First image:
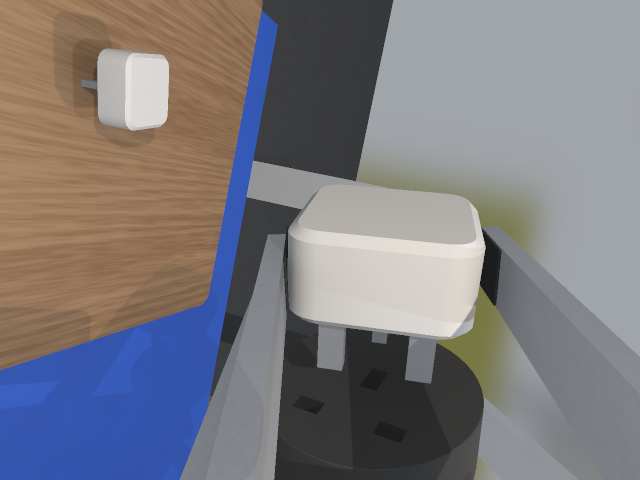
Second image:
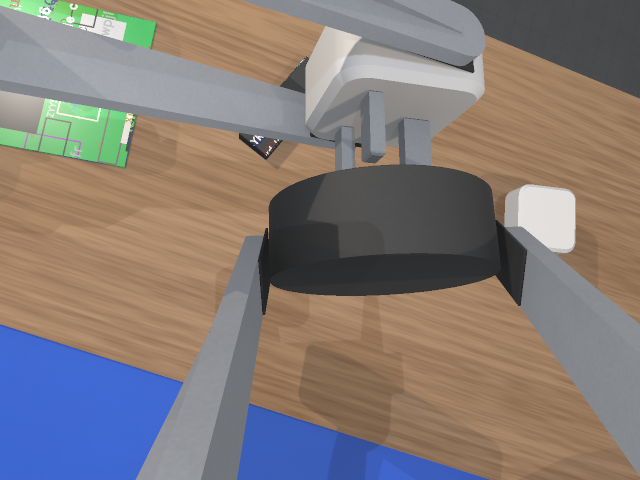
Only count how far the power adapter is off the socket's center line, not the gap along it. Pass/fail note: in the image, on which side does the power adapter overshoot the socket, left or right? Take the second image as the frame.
Right
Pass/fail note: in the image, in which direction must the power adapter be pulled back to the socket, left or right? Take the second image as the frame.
Left
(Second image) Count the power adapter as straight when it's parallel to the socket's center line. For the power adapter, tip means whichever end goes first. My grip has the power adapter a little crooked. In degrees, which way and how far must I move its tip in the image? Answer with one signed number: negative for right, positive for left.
-1.8°
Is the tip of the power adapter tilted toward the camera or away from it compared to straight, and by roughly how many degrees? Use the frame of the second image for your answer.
Away from the camera, 2.1°
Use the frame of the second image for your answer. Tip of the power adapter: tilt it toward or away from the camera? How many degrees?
Toward, 2.1°
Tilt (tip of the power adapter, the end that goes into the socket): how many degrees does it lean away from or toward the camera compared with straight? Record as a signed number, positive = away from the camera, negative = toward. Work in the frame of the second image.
2.1°
